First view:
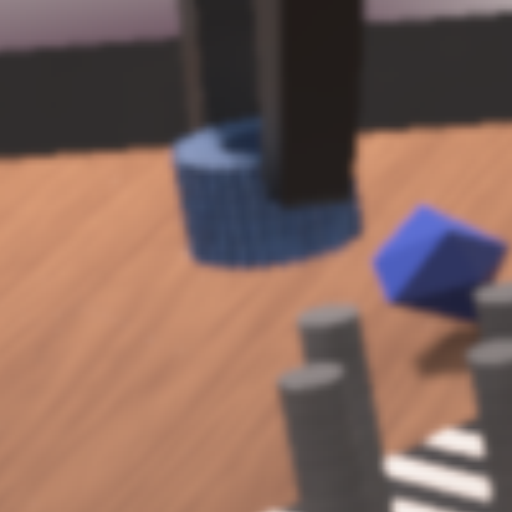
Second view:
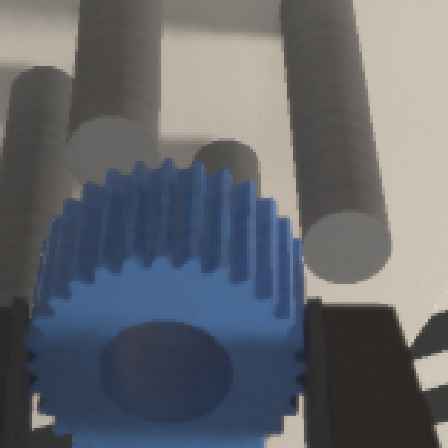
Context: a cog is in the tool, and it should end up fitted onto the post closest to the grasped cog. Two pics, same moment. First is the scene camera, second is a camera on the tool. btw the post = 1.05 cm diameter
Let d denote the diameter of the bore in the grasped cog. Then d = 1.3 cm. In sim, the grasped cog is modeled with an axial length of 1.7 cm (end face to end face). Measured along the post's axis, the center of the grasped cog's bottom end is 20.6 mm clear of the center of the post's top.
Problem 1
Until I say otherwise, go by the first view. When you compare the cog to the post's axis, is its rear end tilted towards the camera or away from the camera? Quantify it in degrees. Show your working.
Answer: If it were straight, the cog would be seen about 74° from end-on
It's seen about 72° from end-on
Its rear end leans 74 - 72 = 2° towards the camera, so its leading end points away from the camera
Answer: Towards, 2°
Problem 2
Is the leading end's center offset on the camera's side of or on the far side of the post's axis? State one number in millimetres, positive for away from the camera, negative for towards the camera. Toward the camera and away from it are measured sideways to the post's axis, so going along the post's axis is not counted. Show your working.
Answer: The first view: leading end at (277, 240), post at (310, 375)
The second view: leading end at (172, 271), post at (112, 156)
Let g be the gap along the axis, d the offset away from the first view's camera, and s the offset to the right in the first view
s ≈ -1.1 mm
In the first view it looks 21.7 mm out along the axis: 0.95 g + 0.32 d = 21.7
In the second view it looks 6.9 mm across the axis (right is positive): 0.98 d - 0.2 s = 6.9
Solving: g = 20.5 mm, d = 6.8 mm
Answer: 6.8
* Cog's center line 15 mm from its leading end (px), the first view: (261, 149)
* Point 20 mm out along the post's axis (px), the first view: (287, 255)
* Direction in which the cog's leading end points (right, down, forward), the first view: [0.08, 0.93, 0.36]
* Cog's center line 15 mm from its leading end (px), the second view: (166, 363)
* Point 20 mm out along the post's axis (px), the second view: (106, 261)
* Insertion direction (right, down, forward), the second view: [0.00, -0.65, 0.76]
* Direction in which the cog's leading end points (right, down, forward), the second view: [0.04, -0.65, 0.76]
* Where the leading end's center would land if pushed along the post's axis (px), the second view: (173, 162)
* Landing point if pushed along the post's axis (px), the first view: (300, 363)
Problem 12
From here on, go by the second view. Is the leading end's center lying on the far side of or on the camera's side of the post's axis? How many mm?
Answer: Far side, 0.5 mm
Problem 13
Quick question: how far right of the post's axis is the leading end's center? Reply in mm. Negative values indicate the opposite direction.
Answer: 6.9
